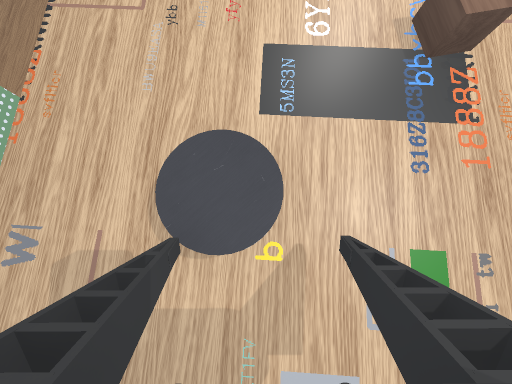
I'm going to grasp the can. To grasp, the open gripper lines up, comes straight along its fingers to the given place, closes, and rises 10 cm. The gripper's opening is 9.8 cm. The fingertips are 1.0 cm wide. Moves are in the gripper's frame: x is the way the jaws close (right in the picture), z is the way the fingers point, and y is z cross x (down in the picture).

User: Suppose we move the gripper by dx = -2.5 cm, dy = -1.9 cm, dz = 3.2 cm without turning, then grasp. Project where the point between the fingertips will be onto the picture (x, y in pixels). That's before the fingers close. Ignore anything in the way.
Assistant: [224, 197]

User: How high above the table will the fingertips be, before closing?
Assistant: 2.1 cm

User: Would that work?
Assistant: Yes.
